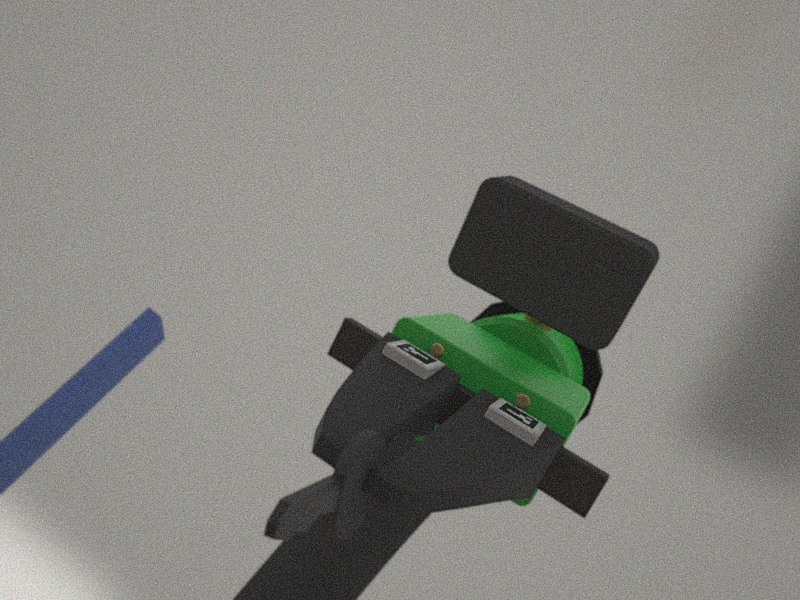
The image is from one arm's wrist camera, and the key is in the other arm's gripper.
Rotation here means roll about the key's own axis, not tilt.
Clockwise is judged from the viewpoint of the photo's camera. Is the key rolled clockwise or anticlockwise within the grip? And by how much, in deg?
anticlockwise, 15°
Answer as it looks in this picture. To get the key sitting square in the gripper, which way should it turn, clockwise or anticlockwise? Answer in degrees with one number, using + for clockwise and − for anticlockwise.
15
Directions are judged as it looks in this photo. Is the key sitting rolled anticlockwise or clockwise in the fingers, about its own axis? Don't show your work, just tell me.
anticlockwise
